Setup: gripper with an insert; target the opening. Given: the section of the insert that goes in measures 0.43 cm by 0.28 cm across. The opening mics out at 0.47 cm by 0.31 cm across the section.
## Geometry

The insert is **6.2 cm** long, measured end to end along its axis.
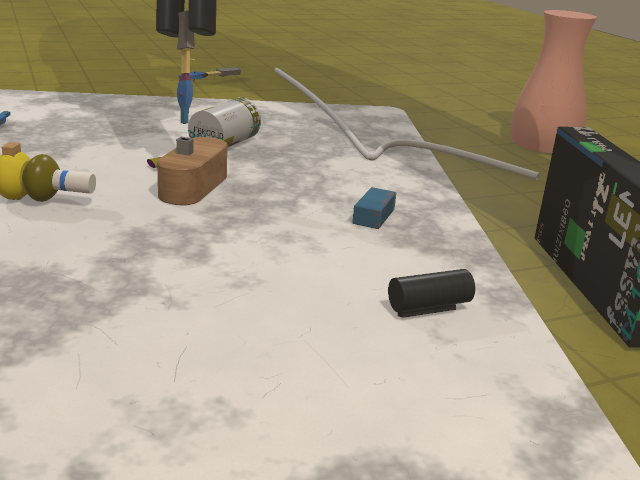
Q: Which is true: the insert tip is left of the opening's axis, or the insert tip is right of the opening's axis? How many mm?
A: 0.2 mm left
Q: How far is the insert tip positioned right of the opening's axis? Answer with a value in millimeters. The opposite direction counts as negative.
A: -0.2
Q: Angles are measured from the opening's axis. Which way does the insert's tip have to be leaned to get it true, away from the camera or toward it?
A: Away
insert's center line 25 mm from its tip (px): (185, 79)
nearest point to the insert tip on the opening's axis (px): (184, 121)
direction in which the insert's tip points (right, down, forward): [-0.03, 1.00, 0.07]
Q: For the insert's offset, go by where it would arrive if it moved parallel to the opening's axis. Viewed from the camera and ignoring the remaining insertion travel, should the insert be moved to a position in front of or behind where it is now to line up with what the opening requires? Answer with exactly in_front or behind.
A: behind
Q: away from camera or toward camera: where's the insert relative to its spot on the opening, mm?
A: toward camera, 3.5 mm
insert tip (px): (184, 123)
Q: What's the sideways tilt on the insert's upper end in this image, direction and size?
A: Right, 2°
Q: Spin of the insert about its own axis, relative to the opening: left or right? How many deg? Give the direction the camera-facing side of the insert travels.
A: Can't tell exactly from this view: probably between 59 deg left and 1 deg right. A closer look or another angle would help.
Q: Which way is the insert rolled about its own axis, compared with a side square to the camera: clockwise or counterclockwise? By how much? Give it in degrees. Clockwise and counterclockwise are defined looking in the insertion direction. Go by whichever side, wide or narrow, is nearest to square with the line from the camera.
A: Can't tell exactly from this view: somewhere between 19 deg counterclockwise and 79 deg counterclockwise. I'd look again from closer, or from another side.
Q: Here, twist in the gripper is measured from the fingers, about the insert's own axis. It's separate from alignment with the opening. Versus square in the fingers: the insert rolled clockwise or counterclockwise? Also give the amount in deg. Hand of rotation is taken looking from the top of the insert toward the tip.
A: Hard to tell from this view: probably between 79 deg clockwise and 19 deg clockwise. A closer look or another angle would help.
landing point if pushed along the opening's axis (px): (184, 141)
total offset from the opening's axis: 3.5 mm
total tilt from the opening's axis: 21 deg
